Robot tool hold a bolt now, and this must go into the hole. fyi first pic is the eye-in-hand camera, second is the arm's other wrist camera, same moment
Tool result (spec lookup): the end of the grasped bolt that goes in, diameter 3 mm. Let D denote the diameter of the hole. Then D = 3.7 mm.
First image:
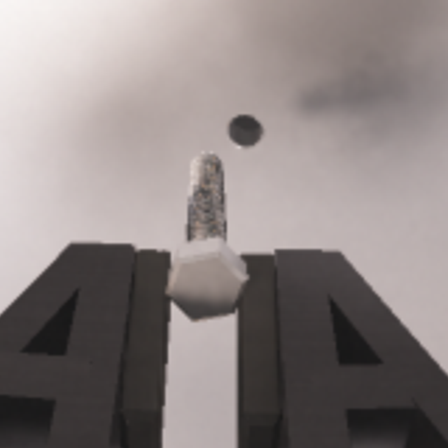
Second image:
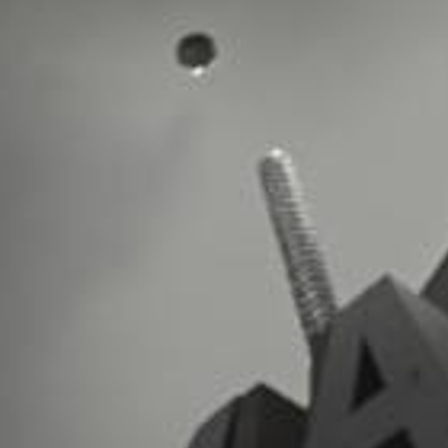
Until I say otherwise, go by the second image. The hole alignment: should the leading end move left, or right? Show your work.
Leading end at (274, 163), hole at (196, 52)
Gap along the axis ≈ 16.5 mm
Pushed straight in, it lands at (243, 56)
Its miss has a component of 45.1 px right
Scale that way ≈ 11.18 px/mm
Offset = 45.1 / 11.18 = 4.0 mm
Answer: Left

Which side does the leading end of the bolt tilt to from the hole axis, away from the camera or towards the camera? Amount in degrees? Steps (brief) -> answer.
If it were straight, the bolt would be seen about 37° from end-on
It's seen about 49° from end-on
Its back end leans 49 - 37 = 12° away from the camera, so its leading end points towards the camera
Answer: Towards, 12°

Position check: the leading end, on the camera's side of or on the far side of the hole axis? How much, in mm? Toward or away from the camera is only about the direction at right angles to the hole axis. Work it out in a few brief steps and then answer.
The second image: leading end at (274, 163), hole at (196, 52)
The first image: leading end at (207, 167), hole at (245, 132)
Let g be the gap along the axis, d the offset away from the second image's camera, and s the offset to the right in the second image
s ≈ 4.0 mm
In the second image it looks 9.4 mm out along the axis: 0.5 g + 0.87 d - 0.04 s = 9.4
In the first image it looks 3.9 mm out along the axis: 0.42 g - 0.78 d - 0.47 s = 3.9
Solving: g = 16.5 mm, d = 1.5 mm
Answer: Far side, 1.5 mm

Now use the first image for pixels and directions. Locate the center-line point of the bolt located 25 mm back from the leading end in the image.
(206, 284)

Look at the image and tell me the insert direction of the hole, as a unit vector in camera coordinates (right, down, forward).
[0.11, -0.31, 0.94]

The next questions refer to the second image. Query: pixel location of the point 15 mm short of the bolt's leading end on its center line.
(322, 322)

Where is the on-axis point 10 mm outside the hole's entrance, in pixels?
(209, 113)

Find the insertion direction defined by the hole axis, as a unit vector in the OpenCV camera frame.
[-0.22, -0.53, 0.82]

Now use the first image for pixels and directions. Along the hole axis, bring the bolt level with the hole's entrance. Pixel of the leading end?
(227, 98)

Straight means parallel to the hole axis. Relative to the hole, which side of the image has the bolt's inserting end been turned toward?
Left

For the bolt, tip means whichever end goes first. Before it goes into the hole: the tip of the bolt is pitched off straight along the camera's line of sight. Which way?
Away from the lens

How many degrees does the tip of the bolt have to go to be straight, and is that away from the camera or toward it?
10°, toward the camera
